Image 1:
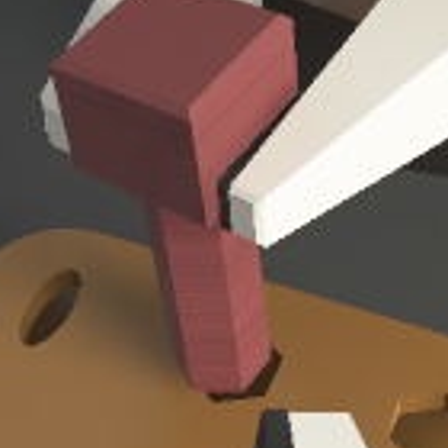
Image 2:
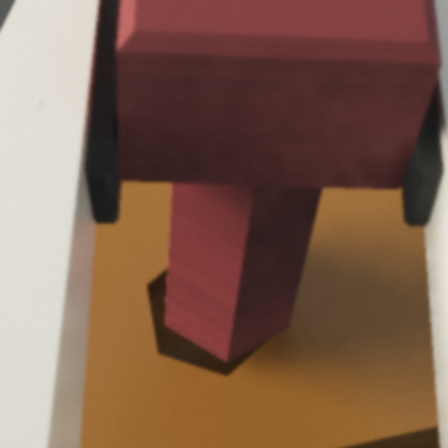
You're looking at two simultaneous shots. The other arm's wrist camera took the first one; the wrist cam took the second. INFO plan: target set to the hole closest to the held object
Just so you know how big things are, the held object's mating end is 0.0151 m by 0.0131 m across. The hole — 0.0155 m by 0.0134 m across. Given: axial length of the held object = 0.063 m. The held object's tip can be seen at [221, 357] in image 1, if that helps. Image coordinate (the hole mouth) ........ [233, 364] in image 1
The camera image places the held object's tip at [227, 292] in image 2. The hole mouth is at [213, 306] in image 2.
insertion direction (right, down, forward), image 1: [0.12, 0.58, 0.80]
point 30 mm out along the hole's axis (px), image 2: [213, 174]
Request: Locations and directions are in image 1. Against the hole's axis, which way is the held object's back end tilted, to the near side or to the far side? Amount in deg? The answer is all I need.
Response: far side, 1.4 degrees
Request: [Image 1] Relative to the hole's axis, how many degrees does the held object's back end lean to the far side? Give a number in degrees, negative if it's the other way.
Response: 1.4
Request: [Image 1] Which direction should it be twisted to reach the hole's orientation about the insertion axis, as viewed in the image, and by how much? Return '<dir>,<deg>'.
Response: counterclockwise,12.0
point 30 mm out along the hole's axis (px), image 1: [223, 233]
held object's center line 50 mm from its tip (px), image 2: [265, 25]
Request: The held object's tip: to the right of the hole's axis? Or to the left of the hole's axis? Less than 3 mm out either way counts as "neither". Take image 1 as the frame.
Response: neither
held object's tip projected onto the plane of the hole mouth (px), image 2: [227, 298]
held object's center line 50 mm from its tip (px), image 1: [182, 112]
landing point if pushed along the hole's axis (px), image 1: [222, 363]
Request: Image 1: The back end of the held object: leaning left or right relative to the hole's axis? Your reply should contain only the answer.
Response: left
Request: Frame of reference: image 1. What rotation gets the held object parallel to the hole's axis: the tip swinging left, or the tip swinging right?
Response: left
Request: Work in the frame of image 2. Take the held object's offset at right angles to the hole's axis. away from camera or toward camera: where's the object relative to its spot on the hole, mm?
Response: away from camera, 0.9 mm
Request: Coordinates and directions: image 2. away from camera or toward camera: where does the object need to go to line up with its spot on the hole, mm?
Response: toward camera, 0.9 mm
